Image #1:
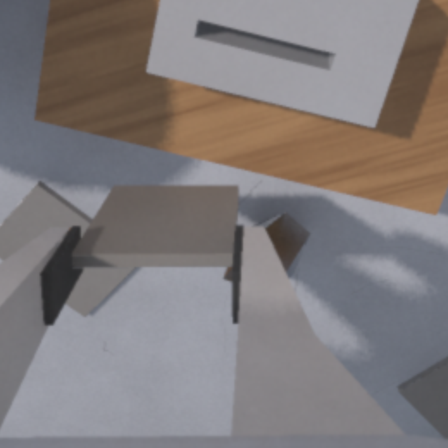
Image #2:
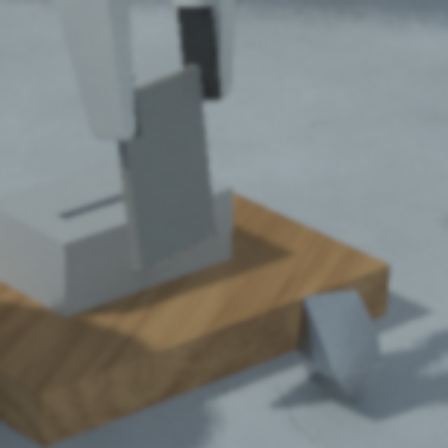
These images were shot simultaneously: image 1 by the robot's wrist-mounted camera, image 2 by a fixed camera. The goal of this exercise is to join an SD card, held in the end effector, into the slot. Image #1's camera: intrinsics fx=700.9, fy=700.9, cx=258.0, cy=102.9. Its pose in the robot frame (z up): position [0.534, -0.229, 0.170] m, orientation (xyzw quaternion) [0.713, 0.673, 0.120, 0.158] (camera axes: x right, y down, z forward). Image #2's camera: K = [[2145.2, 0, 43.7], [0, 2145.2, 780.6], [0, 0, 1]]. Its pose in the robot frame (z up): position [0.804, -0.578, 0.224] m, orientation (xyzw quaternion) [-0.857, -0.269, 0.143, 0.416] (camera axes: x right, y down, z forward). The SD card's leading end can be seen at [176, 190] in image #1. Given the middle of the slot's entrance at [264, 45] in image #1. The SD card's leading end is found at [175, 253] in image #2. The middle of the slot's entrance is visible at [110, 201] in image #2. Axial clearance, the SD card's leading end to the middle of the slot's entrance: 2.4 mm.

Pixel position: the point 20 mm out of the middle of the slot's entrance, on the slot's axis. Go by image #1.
[260, 86]

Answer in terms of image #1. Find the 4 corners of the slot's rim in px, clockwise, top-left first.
[197, 19], [335, 53], [330, 70], [194, 37]

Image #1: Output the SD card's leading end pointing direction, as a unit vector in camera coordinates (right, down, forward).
[0.00, -0.21, 0.98]

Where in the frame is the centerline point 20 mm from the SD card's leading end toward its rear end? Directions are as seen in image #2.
[163, 147]

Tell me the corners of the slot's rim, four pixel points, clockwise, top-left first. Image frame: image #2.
[55, 214], [153, 182], [164, 187], [65, 220]

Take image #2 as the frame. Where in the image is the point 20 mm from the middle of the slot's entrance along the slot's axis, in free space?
[110, 103]

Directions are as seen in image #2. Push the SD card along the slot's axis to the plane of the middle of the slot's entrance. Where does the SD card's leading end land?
[175, 265]

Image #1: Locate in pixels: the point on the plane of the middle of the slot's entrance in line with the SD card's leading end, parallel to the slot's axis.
[178, 184]

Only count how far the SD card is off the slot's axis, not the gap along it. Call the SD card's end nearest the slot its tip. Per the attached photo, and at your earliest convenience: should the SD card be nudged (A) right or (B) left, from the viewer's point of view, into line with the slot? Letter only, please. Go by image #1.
A

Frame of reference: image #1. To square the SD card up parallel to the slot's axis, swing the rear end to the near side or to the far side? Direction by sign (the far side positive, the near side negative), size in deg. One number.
11.2

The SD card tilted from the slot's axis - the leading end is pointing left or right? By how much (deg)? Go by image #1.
0.1° left

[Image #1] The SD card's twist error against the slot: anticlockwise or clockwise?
The twist error is anticlockwise.

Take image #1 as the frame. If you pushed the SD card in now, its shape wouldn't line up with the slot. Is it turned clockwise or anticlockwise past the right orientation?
It's turned anticlockwise past it.

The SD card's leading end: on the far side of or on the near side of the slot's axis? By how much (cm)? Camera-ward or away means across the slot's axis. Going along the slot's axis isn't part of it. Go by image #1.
3.16 cm to the far side

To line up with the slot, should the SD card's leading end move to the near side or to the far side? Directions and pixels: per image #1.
near side
